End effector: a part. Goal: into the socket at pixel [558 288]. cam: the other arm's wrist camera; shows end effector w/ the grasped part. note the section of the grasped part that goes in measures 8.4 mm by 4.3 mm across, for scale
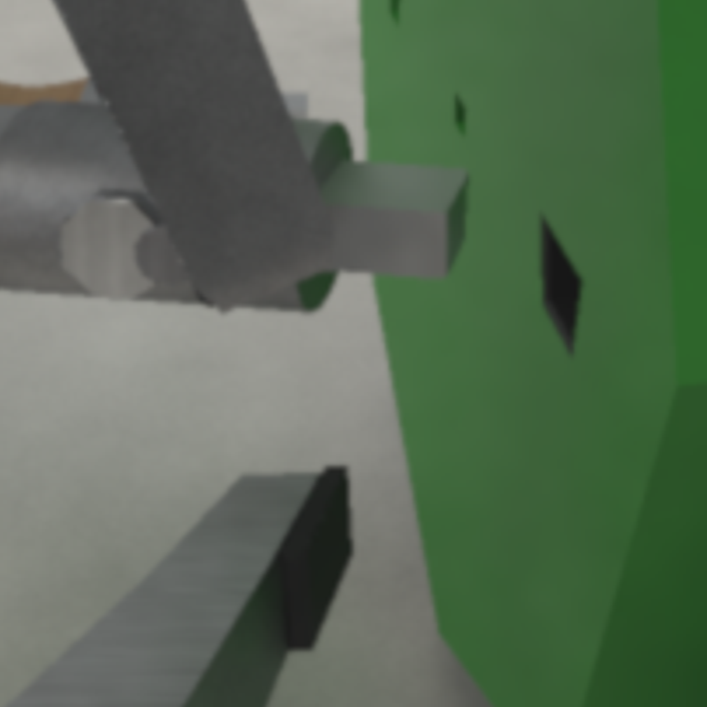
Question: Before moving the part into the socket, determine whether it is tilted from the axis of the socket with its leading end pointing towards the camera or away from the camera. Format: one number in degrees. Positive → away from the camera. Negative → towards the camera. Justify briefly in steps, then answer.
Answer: If it were straight, the part would be seen about 79° from end-on
It's seen about 98° from end-on
Its back end leans 98 - 79 = 19° away from the camera, so its leading end points towards the camera
Final answer: -19
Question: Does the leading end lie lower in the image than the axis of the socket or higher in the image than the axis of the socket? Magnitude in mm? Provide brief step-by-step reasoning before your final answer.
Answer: Leading end at (457, 225), socket at (558, 288)
Gap along the axis ≈ 8.2 mm
Pushed straight in, it lands at (592, 216)
Its miss has a component of 69.0 px up in the image
Scale that way ≈ 15.93 px/mm
Offset = 69.0 / 15.93 = 4.3 mm
Final answer: 4.3 mm higher
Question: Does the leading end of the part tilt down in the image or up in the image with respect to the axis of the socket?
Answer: down
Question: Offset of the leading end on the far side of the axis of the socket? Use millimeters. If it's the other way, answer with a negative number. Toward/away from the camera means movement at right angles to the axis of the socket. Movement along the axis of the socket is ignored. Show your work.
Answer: Leading end at (457, 225), socket at (558, 288)
Gap along the axis ≈ 8.2 mm
Pushed straight in, it lands at (592, 216)
Its miss has a component of 37.7 px towards the camera
Scale that way ≈ 4.05 px/mm
Offset = 37.7 / 4.05 = 9.3 mm
Final answer: -9.3
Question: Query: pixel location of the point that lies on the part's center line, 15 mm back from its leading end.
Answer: (202, 206)
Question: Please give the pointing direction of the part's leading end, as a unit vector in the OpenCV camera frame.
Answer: [1.00, 0.07, 0.01]
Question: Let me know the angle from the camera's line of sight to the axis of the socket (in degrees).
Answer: 76
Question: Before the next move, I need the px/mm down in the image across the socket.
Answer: 15.3
